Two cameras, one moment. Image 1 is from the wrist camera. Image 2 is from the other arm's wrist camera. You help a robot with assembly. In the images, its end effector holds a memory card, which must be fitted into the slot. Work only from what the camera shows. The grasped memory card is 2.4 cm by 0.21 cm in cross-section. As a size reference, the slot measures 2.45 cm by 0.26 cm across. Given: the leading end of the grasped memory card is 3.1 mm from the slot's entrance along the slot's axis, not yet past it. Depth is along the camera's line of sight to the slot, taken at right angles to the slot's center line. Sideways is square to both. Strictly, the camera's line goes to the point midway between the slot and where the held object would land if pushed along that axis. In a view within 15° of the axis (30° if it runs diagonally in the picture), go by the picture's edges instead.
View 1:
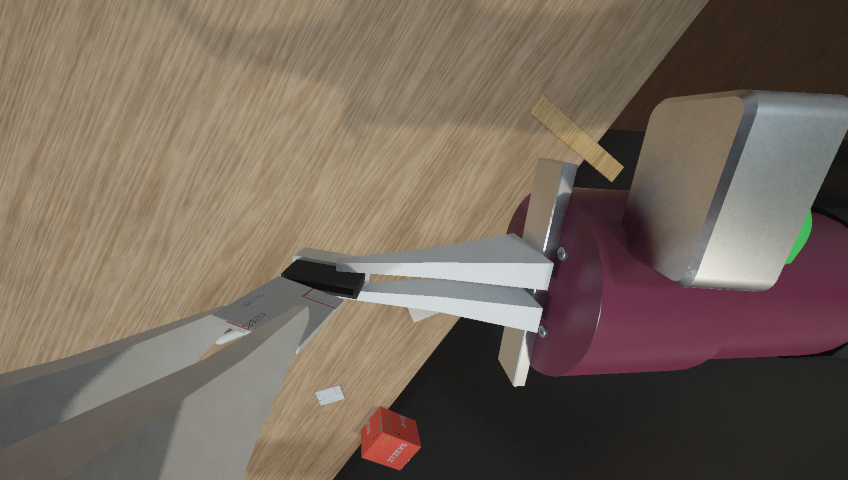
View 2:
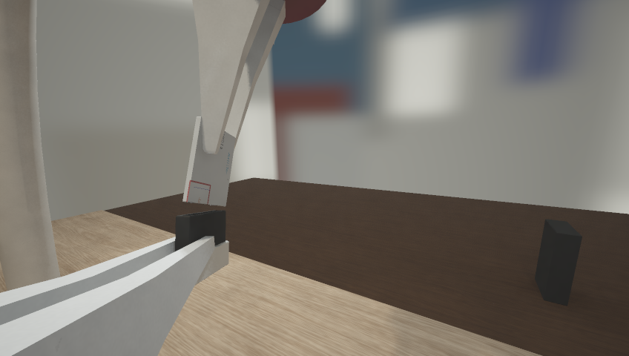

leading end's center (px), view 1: (310, 290)
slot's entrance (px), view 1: (319, 286)
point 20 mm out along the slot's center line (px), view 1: (297, 315)
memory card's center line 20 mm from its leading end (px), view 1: (279, 314)
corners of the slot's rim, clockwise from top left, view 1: (284, 277), (353, 289), (353, 295), (284, 284)
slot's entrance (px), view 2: (204, 212)
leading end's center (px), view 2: (206, 204)
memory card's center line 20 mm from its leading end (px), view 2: (213, 156)
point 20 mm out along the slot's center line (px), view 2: (205, 162)
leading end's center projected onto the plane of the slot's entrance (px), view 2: (206, 212)
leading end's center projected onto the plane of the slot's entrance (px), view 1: (313, 286)

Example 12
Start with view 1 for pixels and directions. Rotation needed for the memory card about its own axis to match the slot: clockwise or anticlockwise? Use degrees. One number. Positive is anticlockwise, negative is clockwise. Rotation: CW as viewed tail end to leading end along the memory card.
+8

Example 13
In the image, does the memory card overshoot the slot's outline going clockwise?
Yes.

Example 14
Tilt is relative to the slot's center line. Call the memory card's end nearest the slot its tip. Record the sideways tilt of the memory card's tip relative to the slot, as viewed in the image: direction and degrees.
Right, 8°

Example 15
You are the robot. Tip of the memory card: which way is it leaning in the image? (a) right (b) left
a

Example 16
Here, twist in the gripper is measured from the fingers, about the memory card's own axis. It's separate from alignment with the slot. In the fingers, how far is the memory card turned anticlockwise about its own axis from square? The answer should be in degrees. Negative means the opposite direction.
-19

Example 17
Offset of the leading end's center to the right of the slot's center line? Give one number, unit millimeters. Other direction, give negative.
-1.6

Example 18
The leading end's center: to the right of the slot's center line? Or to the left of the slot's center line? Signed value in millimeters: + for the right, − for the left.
-1.6
